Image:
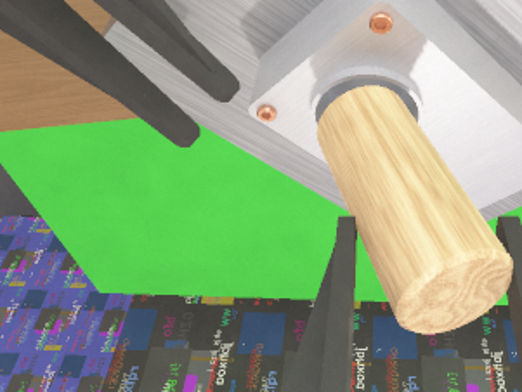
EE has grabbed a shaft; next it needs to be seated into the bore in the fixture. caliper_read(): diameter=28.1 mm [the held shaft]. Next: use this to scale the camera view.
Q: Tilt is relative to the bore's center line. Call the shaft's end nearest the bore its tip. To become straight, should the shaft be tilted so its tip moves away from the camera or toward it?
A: It should be tilted so its tip moves toward the camera.
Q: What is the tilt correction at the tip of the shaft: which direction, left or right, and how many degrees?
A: Right, 20.5°
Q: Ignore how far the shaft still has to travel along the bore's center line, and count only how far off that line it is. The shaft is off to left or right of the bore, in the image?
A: Left
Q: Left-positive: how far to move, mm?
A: -2 mm
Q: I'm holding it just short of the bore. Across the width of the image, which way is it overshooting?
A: To the left.
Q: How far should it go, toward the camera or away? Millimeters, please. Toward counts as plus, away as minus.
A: -6 mm
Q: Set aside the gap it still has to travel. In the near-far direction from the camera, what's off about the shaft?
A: It's too near the camera.
